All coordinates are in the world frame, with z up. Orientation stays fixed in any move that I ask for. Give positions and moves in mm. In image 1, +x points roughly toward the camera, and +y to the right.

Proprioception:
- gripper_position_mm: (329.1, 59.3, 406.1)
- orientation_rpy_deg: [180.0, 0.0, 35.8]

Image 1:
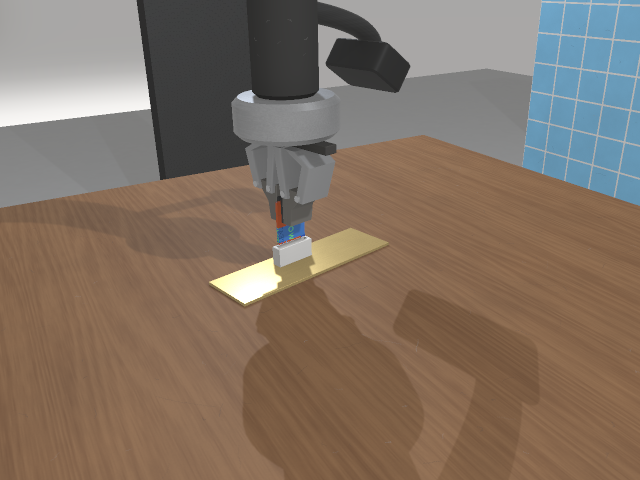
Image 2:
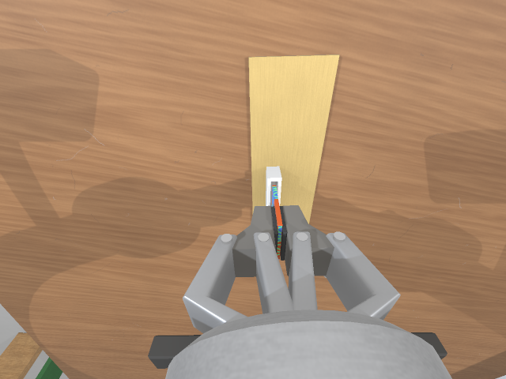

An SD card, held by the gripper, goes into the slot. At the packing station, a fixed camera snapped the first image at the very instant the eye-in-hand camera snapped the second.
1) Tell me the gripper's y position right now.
59.3 mm
